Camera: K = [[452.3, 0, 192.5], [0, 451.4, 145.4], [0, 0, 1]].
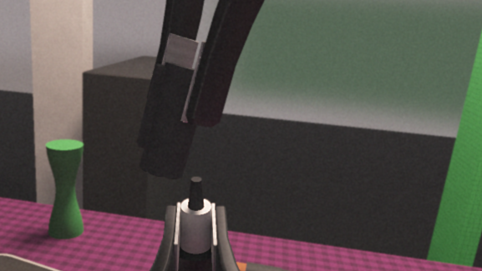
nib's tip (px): [196, 179]
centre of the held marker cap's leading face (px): [161, 171]
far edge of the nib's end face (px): [196, 176]
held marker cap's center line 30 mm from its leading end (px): [187, 71]
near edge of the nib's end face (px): [196, 181]
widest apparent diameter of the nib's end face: 10 px
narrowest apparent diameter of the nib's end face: 5 px
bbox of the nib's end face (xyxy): [191, 176, 201, 181]
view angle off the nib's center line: 59°
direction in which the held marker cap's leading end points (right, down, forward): [-0.26, 0.95, 0.19]
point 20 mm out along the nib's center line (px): [197, 116]
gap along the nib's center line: 2 mm
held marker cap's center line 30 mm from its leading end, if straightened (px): [158, 73]
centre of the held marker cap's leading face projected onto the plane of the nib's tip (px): [161, 178]
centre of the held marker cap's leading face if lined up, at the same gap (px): [196, 172]
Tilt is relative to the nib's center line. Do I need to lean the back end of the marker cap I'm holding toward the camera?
Yes.
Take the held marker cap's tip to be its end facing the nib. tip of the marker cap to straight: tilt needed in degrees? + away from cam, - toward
+15°
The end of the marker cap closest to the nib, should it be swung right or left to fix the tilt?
It should be swung right.
